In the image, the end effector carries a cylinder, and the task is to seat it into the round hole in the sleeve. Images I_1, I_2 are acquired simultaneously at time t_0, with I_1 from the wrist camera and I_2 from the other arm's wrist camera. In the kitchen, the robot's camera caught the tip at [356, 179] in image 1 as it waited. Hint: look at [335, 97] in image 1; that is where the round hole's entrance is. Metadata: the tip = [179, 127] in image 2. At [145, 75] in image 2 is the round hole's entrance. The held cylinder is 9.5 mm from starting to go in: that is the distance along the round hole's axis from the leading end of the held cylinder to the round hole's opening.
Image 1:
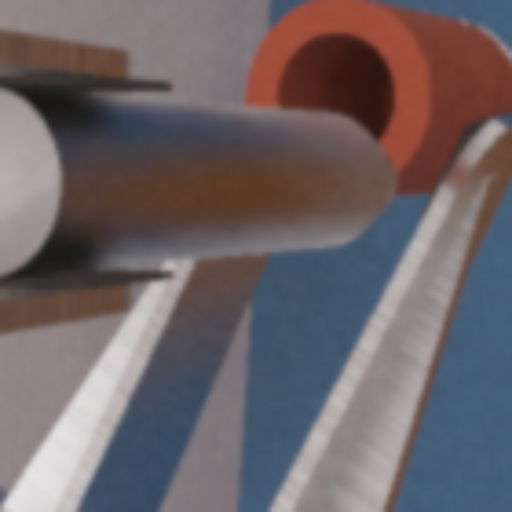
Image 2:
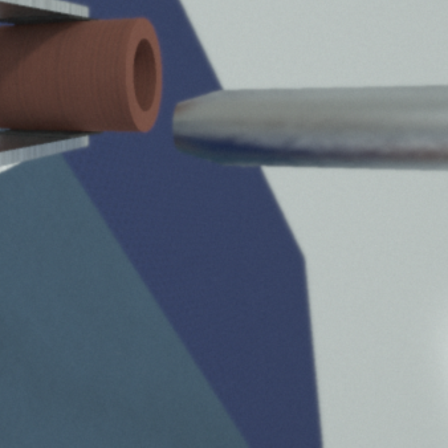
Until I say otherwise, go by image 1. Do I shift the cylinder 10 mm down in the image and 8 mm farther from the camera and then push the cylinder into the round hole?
No. That move goes the wrong way. Shift the cylinder 10 mm up in the image and 8 mm farther from the camera. Then push it straight in.
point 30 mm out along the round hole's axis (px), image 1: [227, 88]
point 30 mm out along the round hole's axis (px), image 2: [279, 72]
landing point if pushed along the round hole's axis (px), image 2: [138, 126]
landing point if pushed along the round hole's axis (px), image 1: [385, 179]
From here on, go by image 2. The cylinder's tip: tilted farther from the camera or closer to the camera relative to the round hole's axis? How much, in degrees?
0°
